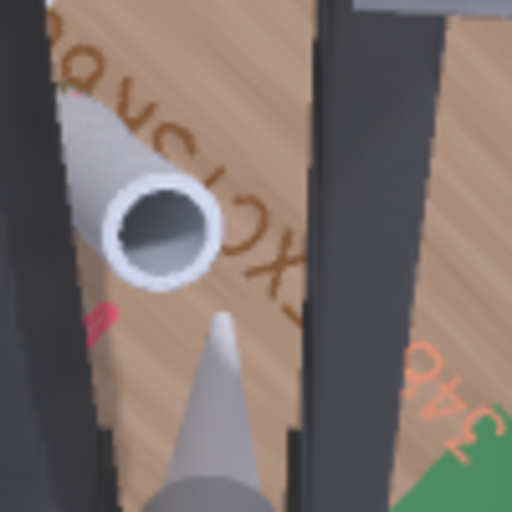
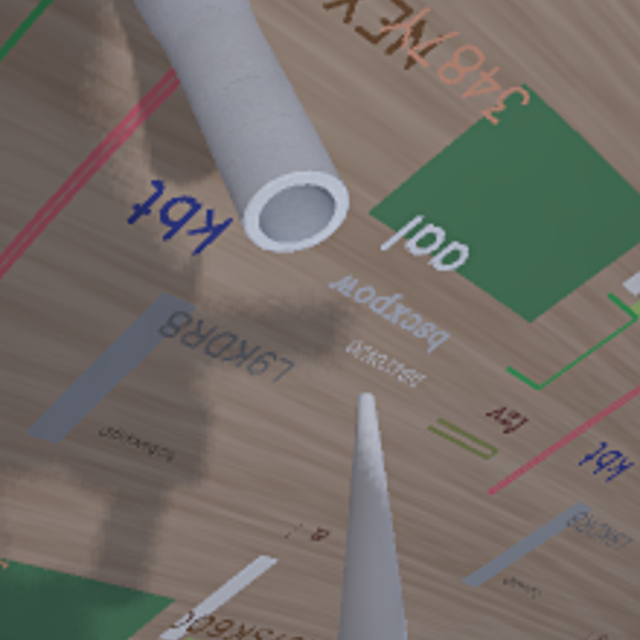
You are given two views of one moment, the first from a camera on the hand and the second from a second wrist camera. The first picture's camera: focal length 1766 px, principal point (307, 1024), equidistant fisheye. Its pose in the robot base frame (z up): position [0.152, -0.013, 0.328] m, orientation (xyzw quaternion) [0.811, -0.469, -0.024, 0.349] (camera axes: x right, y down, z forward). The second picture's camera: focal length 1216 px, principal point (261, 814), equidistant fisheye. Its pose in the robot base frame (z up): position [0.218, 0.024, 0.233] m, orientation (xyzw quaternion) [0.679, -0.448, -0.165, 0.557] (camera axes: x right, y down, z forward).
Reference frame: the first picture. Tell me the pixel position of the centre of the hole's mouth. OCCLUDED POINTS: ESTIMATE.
(163, 232)
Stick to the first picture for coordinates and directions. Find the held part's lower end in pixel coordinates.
(222, 319)
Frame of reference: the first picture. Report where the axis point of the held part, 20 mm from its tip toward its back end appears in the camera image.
(216, 404)
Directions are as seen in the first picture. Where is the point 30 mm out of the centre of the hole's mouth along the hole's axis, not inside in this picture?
(220, 283)
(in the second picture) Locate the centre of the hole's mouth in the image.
(297, 214)
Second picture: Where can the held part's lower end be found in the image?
(365, 397)
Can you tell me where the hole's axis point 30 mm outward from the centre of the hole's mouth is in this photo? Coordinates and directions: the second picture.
(363, 357)
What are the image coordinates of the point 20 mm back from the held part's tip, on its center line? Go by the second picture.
(370, 535)
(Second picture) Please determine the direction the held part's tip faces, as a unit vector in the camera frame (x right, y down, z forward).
[0.00, -0.99, 0.13]
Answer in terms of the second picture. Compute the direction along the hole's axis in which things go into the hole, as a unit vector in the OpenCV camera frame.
[-0.27, -0.91, 0.32]
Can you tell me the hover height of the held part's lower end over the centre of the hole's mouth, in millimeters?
34.1 mm
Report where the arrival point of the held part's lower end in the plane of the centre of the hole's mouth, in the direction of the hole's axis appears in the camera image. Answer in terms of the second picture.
(292, 231)
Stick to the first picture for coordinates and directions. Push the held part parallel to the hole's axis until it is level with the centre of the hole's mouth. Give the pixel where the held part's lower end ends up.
(158, 257)
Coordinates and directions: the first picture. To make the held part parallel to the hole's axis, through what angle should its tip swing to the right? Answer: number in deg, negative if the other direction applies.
-16
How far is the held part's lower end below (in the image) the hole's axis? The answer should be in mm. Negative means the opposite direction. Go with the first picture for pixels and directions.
3.3
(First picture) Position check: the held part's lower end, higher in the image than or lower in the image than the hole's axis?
lower
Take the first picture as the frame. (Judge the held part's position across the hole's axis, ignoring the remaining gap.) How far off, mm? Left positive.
0.8 mm
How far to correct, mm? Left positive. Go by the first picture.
-0.8 mm
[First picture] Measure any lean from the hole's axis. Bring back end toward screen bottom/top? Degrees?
Toward screen top, 12°
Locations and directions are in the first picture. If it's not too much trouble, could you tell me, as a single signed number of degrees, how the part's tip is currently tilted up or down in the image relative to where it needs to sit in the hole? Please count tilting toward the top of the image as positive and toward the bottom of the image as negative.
+12°
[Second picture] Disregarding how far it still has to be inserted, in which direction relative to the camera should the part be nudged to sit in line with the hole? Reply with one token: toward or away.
toward
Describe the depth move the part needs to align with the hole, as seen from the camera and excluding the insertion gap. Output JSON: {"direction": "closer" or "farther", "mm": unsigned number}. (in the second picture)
{"direction": "closer", "mm": 2.9}
